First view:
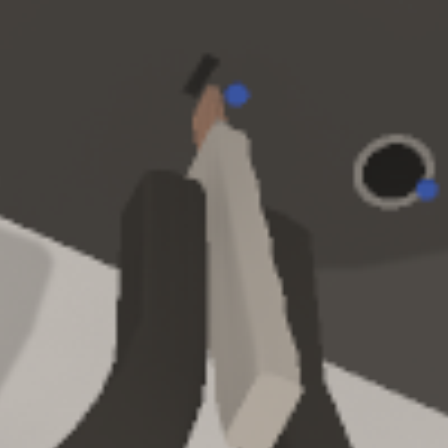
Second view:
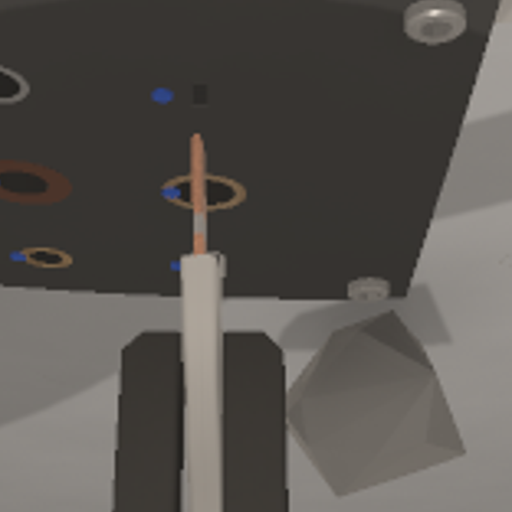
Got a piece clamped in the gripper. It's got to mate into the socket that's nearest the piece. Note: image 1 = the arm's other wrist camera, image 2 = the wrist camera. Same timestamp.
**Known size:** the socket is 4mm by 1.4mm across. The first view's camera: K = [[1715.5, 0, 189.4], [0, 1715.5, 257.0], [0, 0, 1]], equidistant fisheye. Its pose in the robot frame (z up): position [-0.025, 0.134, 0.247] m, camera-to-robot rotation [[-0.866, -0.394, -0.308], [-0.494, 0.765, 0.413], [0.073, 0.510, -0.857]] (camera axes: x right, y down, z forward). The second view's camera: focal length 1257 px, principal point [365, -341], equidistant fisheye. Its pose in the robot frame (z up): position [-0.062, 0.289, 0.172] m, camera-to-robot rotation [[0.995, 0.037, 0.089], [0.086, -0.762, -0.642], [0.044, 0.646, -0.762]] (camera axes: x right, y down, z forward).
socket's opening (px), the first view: [200, 76]
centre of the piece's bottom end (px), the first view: [205, 100]
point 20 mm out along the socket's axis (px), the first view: [221, 185]
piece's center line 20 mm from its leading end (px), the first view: [223, 199]
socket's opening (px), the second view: [199, 95]
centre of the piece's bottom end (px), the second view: [198, 138]
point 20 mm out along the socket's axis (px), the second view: [193, 286]
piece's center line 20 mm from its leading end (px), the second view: [203, 340]
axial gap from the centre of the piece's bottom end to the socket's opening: 4.8 mm
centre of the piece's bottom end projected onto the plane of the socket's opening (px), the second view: [200, 94]
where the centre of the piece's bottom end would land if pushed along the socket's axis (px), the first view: [200, 76]

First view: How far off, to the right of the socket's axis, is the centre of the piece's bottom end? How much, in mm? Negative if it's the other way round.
0.0

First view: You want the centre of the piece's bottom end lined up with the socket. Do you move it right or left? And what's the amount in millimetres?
0.0 mm

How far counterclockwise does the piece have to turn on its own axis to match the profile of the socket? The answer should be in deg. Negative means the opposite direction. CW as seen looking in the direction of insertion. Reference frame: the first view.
-5

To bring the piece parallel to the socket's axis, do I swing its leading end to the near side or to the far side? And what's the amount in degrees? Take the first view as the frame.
4° to the near side

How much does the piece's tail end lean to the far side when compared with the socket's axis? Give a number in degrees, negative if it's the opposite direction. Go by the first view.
-4

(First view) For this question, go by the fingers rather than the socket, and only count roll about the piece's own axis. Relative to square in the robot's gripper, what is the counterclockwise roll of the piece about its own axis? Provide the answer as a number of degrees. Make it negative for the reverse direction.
0

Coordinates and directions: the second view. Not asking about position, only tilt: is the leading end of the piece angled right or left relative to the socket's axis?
left

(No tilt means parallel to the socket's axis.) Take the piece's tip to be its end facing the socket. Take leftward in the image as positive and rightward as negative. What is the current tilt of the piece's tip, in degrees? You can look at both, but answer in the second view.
3°
